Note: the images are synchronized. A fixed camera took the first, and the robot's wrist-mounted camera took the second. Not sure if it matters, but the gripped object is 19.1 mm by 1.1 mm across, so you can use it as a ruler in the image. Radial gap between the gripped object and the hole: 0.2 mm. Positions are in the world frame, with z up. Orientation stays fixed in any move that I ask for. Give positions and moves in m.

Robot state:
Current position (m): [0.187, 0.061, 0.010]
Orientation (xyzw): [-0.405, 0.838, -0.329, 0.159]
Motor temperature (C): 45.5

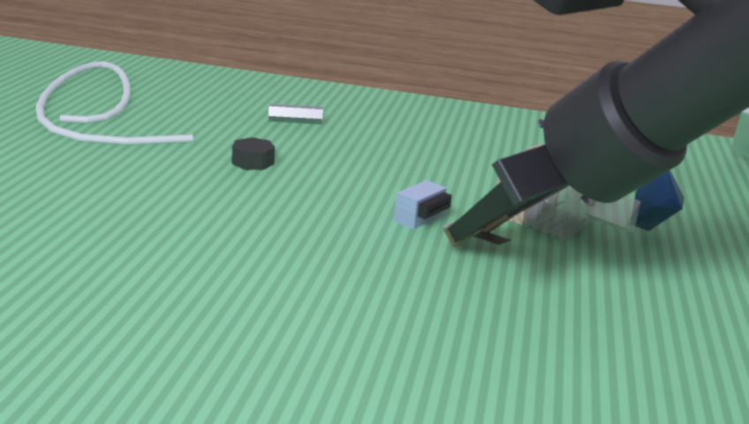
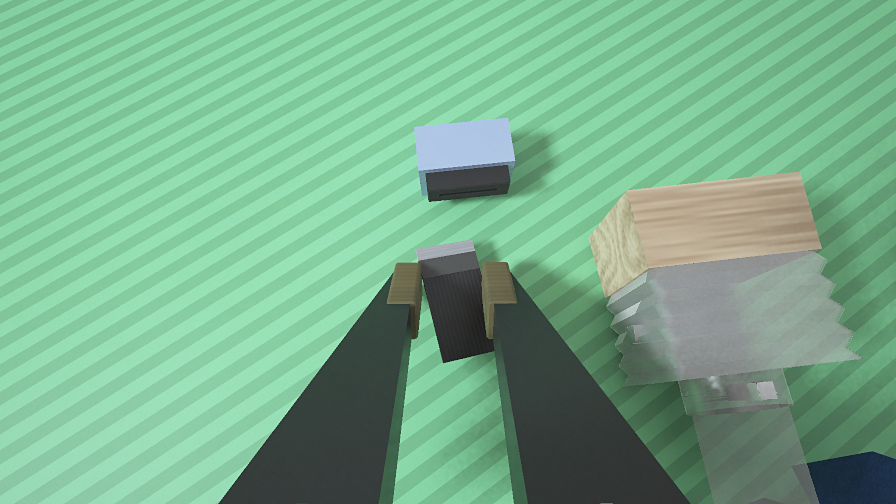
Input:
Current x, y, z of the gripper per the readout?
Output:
[0.187, 0.061, 0.010]
